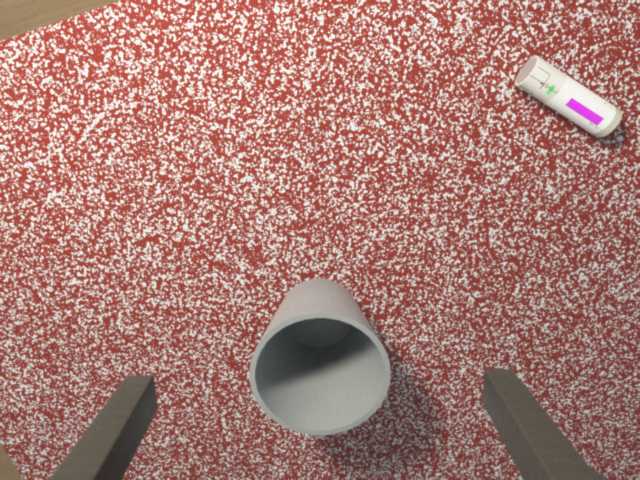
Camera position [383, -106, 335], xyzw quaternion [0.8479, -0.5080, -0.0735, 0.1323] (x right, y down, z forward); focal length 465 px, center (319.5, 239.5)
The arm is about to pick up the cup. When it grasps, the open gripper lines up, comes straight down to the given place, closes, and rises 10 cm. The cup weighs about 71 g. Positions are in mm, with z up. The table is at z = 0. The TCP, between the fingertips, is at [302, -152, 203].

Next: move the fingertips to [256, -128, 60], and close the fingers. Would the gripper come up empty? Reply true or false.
true

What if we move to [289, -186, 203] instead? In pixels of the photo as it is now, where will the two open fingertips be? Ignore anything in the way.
[235, 460] and [544, 454]

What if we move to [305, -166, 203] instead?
[199, 403] and [522, 397]

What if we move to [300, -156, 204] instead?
[163, 404] and [490, 398]

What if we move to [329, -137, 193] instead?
[155, 292] and [482, 287]

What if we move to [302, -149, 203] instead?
[149, 389] and [477, 383]

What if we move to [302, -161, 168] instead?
[205, 348] and [472, 344]

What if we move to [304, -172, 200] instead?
[216, 406] and [533, 400]

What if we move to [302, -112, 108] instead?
[144, 248] and [355, 245]
